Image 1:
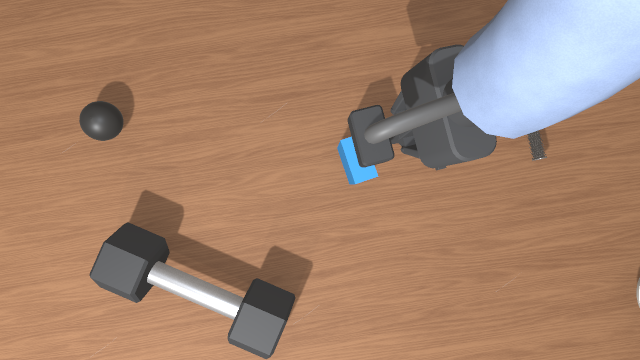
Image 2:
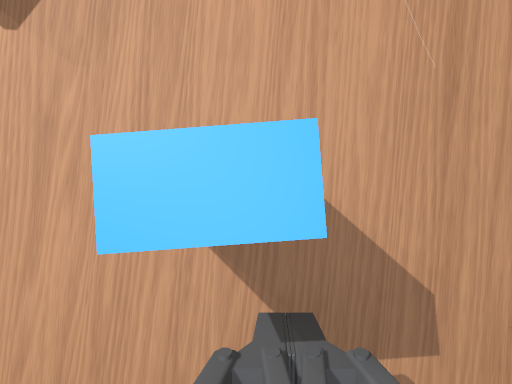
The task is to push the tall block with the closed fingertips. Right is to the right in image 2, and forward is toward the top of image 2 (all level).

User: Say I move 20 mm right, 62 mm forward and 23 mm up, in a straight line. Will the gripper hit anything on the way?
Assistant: Yes

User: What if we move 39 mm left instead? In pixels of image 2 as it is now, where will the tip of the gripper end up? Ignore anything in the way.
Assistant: [189, 335]
